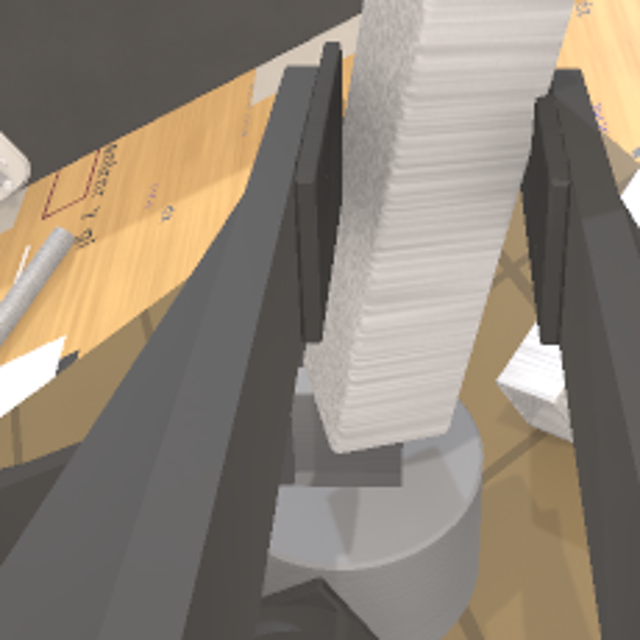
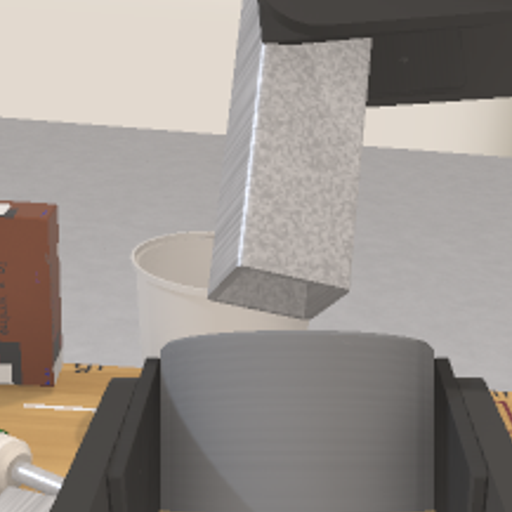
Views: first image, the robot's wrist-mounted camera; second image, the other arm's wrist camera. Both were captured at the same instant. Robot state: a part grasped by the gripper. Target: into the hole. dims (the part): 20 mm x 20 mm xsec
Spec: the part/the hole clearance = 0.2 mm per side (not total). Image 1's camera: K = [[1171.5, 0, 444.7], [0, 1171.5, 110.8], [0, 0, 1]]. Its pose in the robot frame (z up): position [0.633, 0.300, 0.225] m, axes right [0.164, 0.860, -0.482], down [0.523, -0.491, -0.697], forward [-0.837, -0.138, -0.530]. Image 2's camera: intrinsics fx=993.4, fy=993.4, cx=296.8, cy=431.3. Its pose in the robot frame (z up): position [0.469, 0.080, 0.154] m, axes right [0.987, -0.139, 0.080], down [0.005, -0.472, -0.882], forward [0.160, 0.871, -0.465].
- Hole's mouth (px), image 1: [343, 438]
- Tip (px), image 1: [375, 393]
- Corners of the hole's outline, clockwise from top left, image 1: [289, 394], [404, 394], [401, 486], [275, 486]
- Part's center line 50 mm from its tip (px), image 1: [427, 166]
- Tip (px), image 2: [276, 294]
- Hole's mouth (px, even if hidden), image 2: [280, 347]
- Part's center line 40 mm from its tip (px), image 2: [297, 85]
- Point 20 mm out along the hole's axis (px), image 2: [280, 227]
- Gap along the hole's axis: 9.7 mm
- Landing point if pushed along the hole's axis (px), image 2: [276, 350]
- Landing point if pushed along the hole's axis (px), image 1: [376, 435]
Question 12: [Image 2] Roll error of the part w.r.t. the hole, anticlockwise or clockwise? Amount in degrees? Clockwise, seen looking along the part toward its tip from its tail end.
Anticlockwise, 20°
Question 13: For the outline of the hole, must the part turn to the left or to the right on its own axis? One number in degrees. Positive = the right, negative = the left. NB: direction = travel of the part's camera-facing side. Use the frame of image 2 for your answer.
-20
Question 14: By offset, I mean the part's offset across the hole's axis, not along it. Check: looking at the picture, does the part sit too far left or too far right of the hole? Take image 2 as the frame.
Too far left
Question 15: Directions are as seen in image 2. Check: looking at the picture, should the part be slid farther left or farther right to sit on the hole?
Farther right
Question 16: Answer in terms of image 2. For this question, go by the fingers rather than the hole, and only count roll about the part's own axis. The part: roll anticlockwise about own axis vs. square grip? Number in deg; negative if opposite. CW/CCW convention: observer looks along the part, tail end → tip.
+20
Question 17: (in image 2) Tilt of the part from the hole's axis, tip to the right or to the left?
Left
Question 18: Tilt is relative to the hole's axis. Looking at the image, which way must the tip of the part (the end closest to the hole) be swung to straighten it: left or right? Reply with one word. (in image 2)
right
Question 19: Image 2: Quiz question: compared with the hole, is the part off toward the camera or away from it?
Away from it
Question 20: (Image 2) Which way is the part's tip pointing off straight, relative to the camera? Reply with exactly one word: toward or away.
toward
